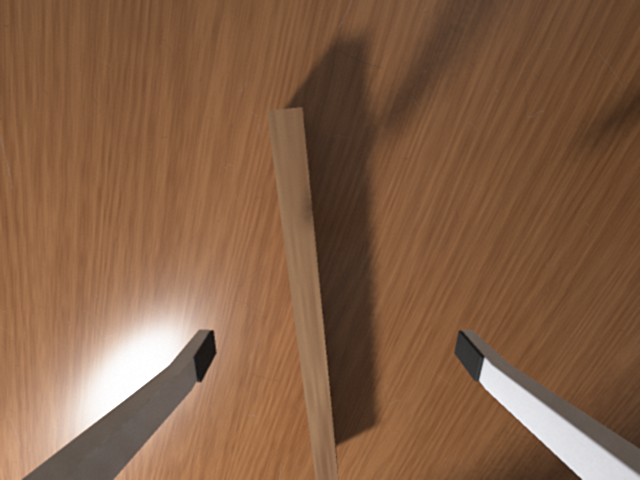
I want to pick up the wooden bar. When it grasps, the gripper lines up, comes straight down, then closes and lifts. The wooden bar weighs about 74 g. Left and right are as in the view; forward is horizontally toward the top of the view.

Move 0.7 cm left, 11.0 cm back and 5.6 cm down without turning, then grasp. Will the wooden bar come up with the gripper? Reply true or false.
true

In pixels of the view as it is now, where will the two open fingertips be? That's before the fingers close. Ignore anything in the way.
[250, 414] and [385, 414]

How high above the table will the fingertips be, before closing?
1.1 cm

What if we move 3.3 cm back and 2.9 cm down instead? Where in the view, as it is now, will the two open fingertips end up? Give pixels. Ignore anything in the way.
[241, 356] and [420, 356]

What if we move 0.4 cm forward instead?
[214, 333] and [457, 334]

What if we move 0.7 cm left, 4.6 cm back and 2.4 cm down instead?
[228, 382] and [409, 382]

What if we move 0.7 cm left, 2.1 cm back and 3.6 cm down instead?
[231, 331] and [407, 331]

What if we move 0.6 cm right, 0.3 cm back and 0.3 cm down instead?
[231, 342] and [464, 342]

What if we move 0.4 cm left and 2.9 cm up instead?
[170, 402] and [491, 400]

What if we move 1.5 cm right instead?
[250, 341] and [488, 341]
